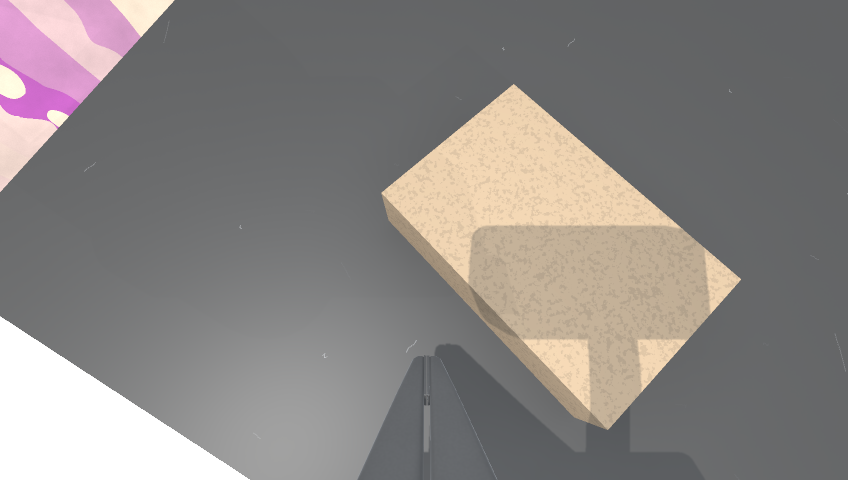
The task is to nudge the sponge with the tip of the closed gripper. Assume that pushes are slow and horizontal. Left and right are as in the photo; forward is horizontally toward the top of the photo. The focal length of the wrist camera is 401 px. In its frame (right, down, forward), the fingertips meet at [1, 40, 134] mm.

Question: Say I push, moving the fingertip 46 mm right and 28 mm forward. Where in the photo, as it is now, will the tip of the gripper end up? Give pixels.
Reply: [557, 277]

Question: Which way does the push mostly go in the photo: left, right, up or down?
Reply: right

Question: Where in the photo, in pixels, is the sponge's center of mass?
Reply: [542, 246]

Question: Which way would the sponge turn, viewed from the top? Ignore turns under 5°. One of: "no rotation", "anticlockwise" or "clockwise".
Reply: anticlockwise

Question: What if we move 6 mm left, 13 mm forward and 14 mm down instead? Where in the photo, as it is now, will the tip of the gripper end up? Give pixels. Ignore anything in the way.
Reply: [411, 324]

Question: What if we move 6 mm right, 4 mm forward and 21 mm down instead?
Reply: [442, 348]

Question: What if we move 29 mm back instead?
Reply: [426, 454]

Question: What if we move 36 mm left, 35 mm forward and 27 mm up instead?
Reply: [305, 237]

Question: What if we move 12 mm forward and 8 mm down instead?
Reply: [426, 325]

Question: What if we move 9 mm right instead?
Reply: [452, 360]
